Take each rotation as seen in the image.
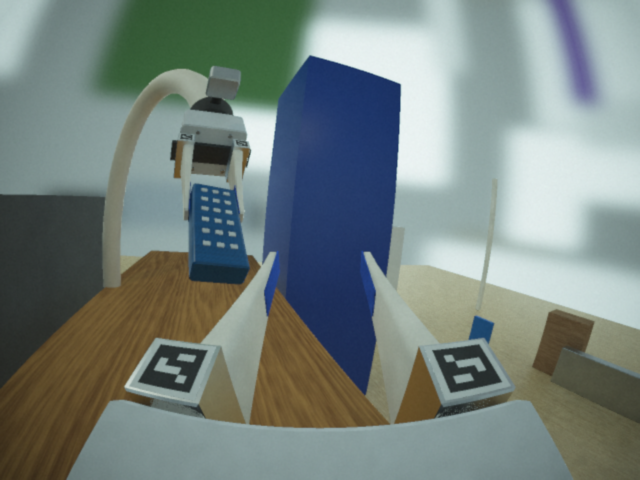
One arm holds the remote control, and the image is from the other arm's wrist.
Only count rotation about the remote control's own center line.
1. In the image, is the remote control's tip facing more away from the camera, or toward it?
Toward

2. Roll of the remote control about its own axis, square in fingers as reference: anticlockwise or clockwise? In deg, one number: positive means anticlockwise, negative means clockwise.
-7
